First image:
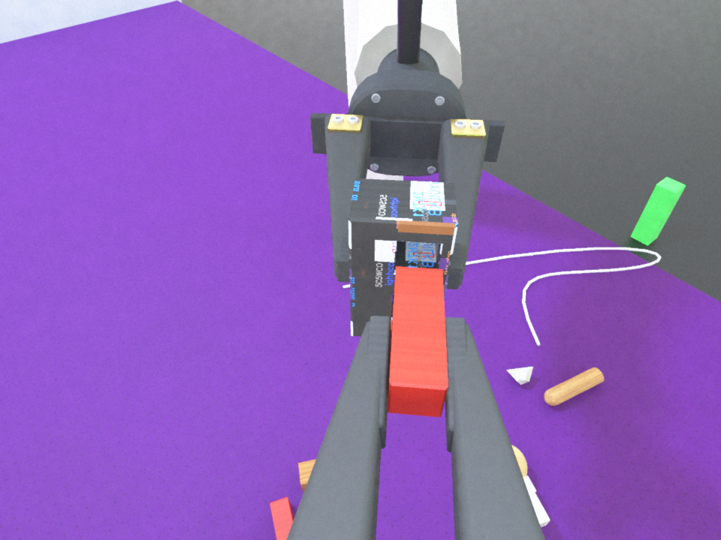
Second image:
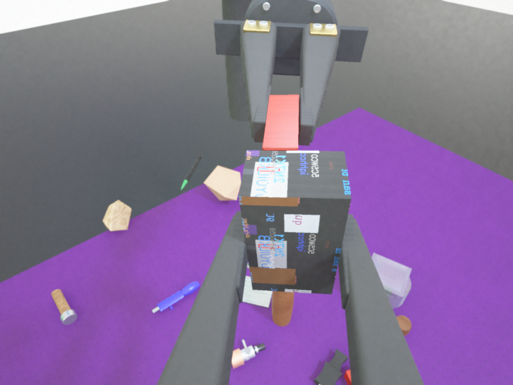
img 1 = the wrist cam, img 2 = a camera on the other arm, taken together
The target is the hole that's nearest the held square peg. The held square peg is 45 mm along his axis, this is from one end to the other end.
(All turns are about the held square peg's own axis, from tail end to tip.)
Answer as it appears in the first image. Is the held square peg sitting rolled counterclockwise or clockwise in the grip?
Clockwise
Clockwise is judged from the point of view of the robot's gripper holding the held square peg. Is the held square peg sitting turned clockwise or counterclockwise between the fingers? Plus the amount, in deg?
Clockwise, 4 degrees
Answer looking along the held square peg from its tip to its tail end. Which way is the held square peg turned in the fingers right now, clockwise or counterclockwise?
Counterclockwise
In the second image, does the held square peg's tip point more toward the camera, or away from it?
Toward
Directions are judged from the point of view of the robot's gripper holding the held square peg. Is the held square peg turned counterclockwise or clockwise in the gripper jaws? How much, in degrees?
Clockwise, 4 degrees
